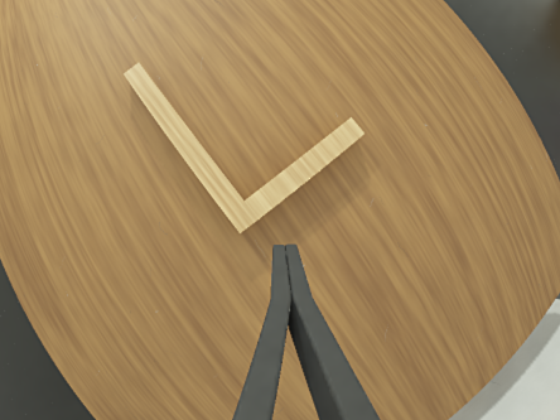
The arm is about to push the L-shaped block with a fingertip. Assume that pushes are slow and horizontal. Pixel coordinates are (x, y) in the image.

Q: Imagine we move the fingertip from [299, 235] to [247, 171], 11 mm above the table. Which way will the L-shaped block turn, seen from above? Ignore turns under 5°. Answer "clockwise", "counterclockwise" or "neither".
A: neither
